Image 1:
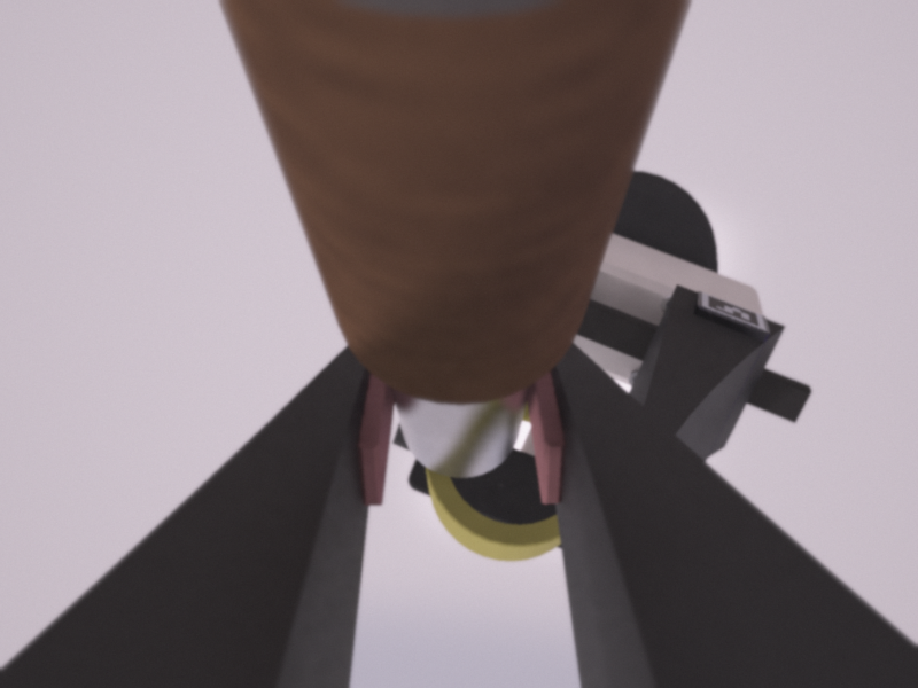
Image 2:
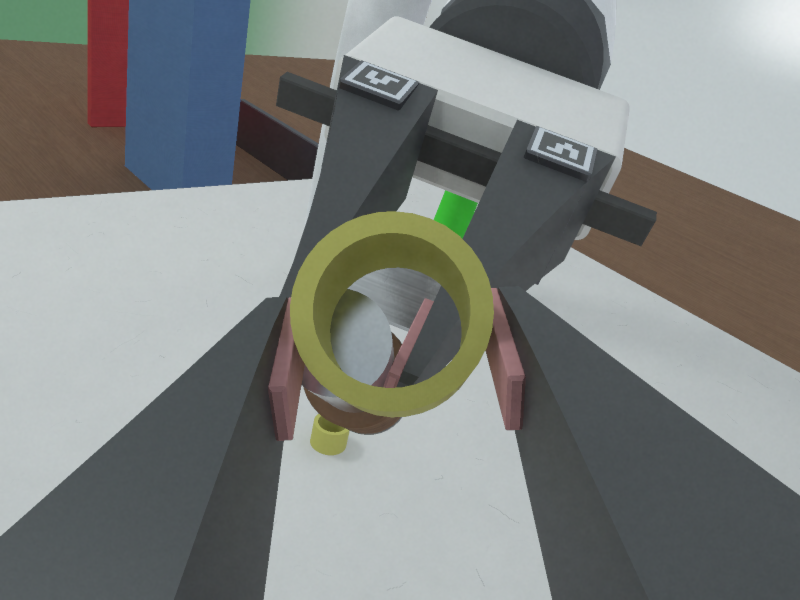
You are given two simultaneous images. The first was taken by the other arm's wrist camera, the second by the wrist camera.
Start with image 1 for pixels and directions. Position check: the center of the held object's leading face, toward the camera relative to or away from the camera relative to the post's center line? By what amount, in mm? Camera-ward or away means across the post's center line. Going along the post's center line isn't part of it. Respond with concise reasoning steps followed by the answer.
Leading end at x=517, y=452, post at x=461, y=418
Gap along the axis ≈ 0.9 mm
Pushed straight on, it lands at x=517, y=451
Its miss has a component of 26.0 px toward the camera
Scale that way ≈ 6.47 px/mm
Offset = 26.0 / 6.47 = 4.0 mm
Answer: toward, 4.0 mm
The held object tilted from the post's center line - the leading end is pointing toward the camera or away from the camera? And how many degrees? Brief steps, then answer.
Leading end at x=517, y=452
10 mm back along its center line: x=512, y=466
If it were straight, that would be at x=513, y=467
The difference has a component of 0.8 px away from the camera
At about 6.1 px/mm, that's 0.8 / 6.1 = 0.1 mm
Its back end leans asin(0.1 / 10) = 1° that way, so its leading end points toward the camera
Answer: toward, 1°
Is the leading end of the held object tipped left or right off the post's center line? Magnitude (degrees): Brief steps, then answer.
Leading end at x=517, y=452
10 mm back along its center line: x=512, y=466
If it were straight, that would be at x=513, y=467
The difference has a component of 0.8 px left
At about 6.24 px/mm, that's 0.8 / 6.24 = 0.1 mm
Its back end leans asin(0.1 / 10) = 1° that way, so its leading end points right
Answer: right, 1°
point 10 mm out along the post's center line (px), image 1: x=461, y=436
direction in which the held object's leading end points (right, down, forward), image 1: [0.00, -0.34, -0.94]
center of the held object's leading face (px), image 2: x=395, y=331
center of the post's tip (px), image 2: x=336, y=341
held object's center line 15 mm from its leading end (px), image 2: x=392, y=314
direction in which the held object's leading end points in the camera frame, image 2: [0.03, 0.19, 0.98]
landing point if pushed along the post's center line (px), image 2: x=395, y=332
